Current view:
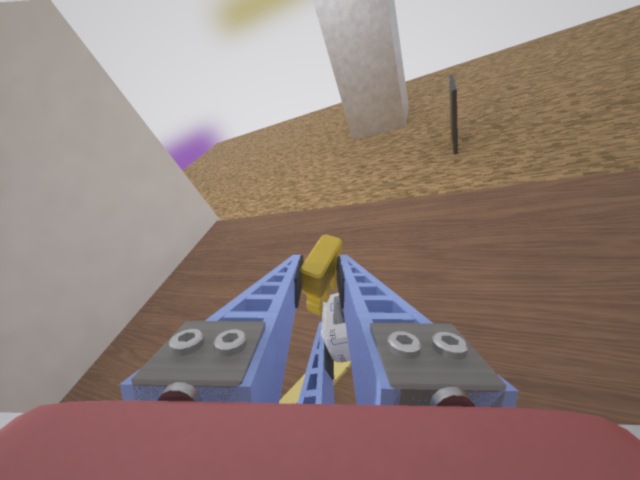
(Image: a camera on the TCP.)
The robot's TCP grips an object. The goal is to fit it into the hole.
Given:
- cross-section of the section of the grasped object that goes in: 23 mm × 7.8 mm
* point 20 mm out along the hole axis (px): [329, 281]
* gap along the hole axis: 14 mm
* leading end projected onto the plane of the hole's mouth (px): [330, 316]
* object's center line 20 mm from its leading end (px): [322, 274]

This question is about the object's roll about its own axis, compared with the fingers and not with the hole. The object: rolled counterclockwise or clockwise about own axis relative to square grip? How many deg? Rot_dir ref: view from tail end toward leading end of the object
24 degrees clockwise
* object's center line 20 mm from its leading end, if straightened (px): [309, 268]
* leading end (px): [322, 297]

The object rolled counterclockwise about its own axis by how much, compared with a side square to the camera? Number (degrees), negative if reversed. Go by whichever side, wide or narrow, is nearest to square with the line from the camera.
-24

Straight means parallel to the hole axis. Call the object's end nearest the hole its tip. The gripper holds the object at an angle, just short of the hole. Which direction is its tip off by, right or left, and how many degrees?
Left, 14 degrees

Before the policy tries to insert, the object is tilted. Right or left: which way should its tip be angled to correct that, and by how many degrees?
Right, 14 degrees

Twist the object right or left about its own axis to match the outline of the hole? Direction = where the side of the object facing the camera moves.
right

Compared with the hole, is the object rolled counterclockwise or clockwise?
clockwise
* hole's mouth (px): [340, 308]

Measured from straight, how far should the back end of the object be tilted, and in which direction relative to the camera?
22°, away from the camera

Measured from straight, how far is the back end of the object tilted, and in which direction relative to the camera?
22°, toward the camera
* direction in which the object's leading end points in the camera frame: [0.01, 0.74, 0.67]

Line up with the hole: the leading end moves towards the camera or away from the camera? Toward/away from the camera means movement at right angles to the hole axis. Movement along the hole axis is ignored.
away
